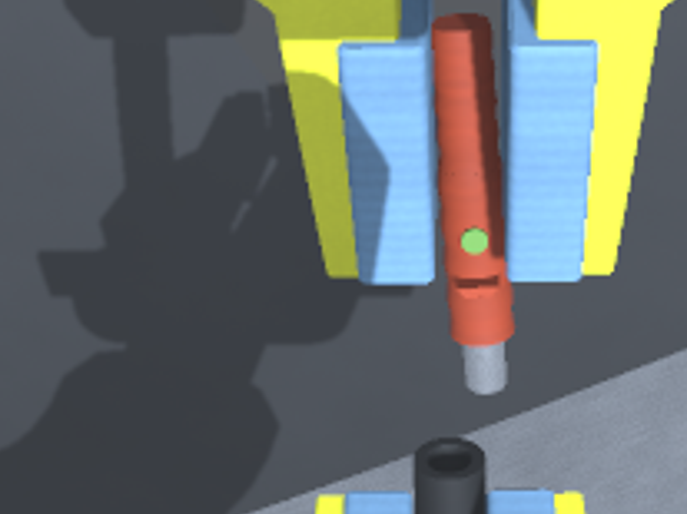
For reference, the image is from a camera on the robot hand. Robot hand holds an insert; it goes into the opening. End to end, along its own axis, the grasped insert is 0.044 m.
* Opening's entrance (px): [449, 458]
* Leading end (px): [486, 383]
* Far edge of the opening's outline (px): [449, 445]
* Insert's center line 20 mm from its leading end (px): [474, 230]
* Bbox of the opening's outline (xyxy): [426, 445, 471, 471]
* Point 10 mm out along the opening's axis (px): [447, 388]
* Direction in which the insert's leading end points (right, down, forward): [0.05, 0.92, 0.39]
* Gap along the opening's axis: 9.3 mm
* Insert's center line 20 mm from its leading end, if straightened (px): [485, 230]
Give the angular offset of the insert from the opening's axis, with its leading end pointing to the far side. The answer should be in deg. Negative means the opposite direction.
0
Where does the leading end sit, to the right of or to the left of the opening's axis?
Right
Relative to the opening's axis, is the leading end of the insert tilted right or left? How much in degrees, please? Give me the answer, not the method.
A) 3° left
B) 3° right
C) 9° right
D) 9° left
B
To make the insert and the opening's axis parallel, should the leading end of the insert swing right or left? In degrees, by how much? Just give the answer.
3° left
